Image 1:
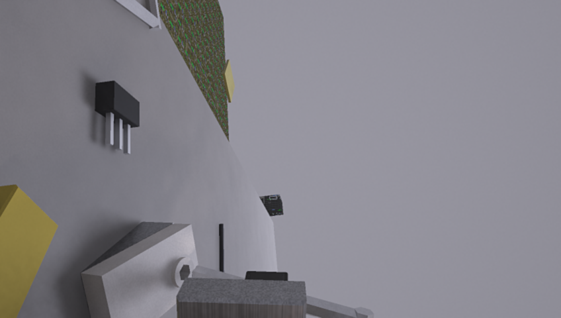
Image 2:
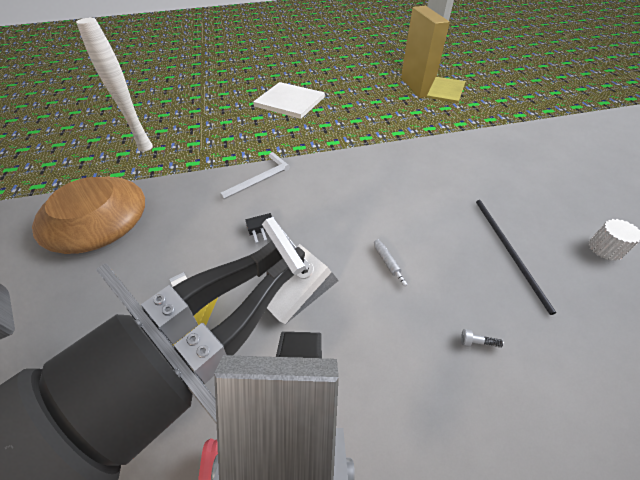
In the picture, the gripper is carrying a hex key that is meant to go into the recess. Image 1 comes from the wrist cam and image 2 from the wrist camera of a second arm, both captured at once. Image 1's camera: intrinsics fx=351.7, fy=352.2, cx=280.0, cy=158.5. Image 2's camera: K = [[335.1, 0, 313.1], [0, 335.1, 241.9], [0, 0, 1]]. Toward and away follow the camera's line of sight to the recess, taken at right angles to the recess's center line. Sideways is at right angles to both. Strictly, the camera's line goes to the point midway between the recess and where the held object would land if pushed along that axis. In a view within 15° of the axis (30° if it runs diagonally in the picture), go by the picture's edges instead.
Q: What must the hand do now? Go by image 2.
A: Tilt the hex key's tail end 7° to the left and 6° toward the top of the picture, pivoting on its tip. Roll it 14° anticlockwise, as seen from its tail end. Shift the hex key 2.1 mm to the left and 0.8 mm toward the bottom of the picture. Then push it straight in.
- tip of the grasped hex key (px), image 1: x=195, y=273
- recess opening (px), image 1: x=184, y=272
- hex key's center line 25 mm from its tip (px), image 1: x=241, y=286
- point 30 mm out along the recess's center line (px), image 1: x=238, y=278
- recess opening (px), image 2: x=304, y=269
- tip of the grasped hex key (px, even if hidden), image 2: x=304, y=265
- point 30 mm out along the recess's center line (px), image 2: x=289, y=254
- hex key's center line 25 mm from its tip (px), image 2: x=296, y=256
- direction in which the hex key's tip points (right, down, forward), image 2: [0.19, 0.31, 0.93]
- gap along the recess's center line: 4.6 mm
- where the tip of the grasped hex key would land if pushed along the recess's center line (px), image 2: x=306, y=267
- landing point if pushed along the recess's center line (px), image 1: x=187, y=272
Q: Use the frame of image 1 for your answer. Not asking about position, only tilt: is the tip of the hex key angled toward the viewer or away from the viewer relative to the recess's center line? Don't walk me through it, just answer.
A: toward
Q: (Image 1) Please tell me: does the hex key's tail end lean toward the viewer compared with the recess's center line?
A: no
